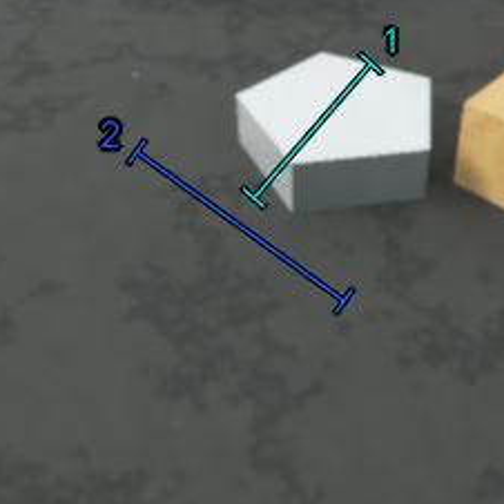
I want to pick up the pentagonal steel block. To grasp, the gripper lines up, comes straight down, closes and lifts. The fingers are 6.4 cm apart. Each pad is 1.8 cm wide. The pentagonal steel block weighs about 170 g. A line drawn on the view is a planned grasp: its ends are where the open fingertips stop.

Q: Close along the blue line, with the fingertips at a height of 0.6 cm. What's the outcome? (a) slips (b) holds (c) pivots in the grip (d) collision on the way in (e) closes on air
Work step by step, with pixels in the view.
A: Open fingertips: (136, 152) and (344, 301)
Way in: clear.
Between the pads: nothing. They close 0.6 cm to the side of it.
Answer: e
